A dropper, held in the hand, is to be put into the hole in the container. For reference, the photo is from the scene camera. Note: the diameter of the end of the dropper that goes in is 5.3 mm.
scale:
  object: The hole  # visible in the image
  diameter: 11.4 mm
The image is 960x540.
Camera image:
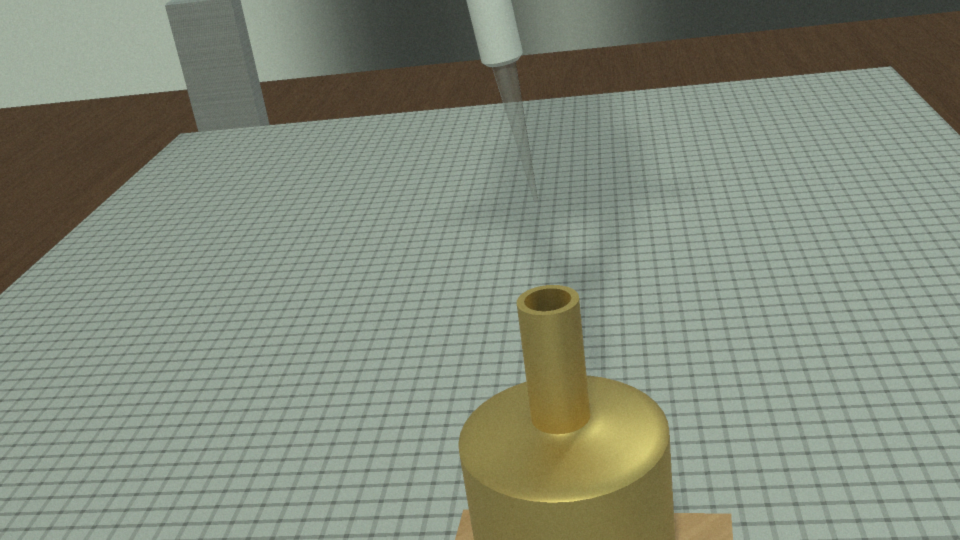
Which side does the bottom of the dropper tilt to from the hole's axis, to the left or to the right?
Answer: right
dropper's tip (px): [536, 201]
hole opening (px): [547, 299]
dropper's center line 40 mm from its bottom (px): [495, 29]
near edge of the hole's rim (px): [548, 311]
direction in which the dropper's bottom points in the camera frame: [0.24, 0.88, 0.42]
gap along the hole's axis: 25.9 mm
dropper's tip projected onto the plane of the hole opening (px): [547, 301]
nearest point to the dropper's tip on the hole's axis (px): [536, 200]
